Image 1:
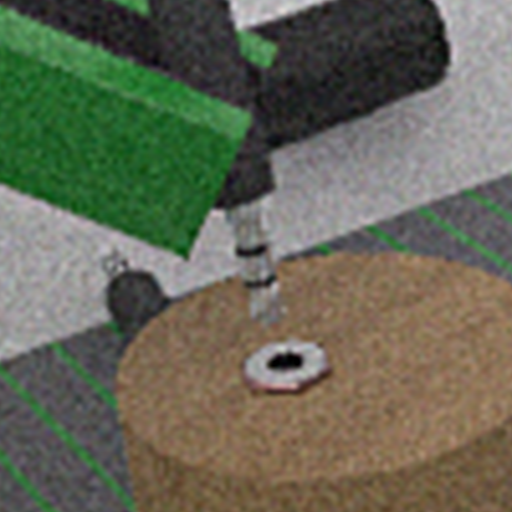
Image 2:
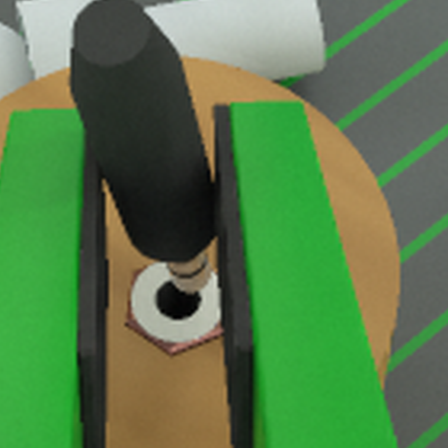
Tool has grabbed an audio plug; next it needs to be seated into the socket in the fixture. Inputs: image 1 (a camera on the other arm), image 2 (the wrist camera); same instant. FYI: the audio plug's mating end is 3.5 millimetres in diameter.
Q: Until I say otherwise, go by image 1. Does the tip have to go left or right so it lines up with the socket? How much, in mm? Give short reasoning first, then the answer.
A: Tip at [270, 319], socket at [286, 362]
Gap along the axis ≈ 5.9 mm
Pushed straight in, it lands at [276, 368]
Its miss has a component of 9.9 px left
Scale that way ≈ 9.58 px/mm
Offset = 9.9 / 9.58 = 1.0 mm
=> 1.0 mm right

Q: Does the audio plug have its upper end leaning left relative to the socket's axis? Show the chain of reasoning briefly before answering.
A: Tip at [270, 319]
30 mm back along its center line: [199, 45]
If it were straight, that would be at [233, 53]
The difference has a component of 33.3 px left
At about 10.19 px/mm, that's 33.3 / 10.19 = 3.3 mm
Its upper end leans asin(3.3 / 30) = 6° that way, so its tip points right
=> yes

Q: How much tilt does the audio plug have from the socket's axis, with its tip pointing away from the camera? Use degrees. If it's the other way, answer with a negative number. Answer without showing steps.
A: -8

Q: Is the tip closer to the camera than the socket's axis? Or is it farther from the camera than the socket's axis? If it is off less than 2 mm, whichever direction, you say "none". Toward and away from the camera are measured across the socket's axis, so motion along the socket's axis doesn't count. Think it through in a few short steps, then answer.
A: Image 1: tip at [270, 319], socket at [286, 362]
Image 2: tip at [191, 275], socket at [178, 299]
Let g be the gap along the axis, d the offset away from image 1's camera, and s the offset to the right in image 1
s ≈ -1.0 mm
In image 1 it looks 4.6 mm out along the axis: 0.86 g + 0.5 d = 4.6
In image 2 it looks 1.2 mm across the axis (right is positive): -0.97 d - 0.23 s = 1.2
Solving: g = 5.9 mm, d = -1.0 mm
=> none
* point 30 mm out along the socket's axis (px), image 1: [251, 102]
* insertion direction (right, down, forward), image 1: [0.10, 0.89, 0.44]
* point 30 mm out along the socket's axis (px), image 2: [174, 118]
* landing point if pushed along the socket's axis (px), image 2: [192, 306]

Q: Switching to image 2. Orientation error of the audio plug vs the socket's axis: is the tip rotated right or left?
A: right
